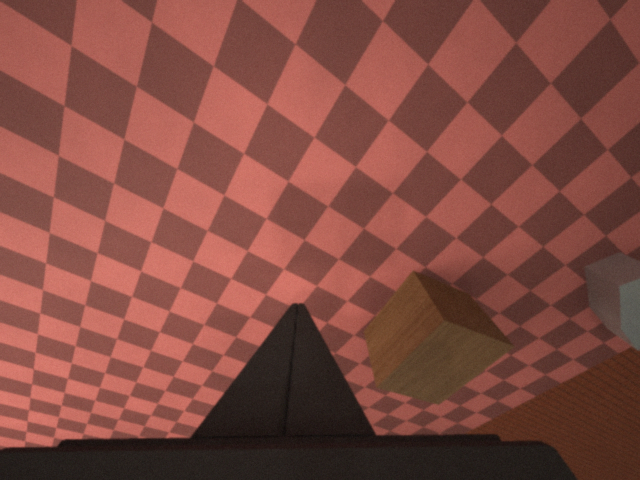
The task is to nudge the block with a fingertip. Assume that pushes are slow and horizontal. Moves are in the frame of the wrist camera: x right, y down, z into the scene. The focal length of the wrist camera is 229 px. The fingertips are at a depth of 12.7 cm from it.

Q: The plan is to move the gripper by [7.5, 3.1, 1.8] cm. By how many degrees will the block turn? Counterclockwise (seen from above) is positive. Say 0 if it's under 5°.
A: 0

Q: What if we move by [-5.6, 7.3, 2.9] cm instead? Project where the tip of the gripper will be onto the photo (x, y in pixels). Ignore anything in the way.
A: [220, 400]

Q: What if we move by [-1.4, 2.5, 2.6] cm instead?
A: [281, 332]

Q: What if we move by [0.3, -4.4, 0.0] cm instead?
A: [303, 226]

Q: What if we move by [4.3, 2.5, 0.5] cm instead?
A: [374, 346]

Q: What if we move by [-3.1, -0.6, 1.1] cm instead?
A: [248, 290]

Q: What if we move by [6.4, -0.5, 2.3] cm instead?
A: [399, 288]

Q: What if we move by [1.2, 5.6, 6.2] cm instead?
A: [319, 351]
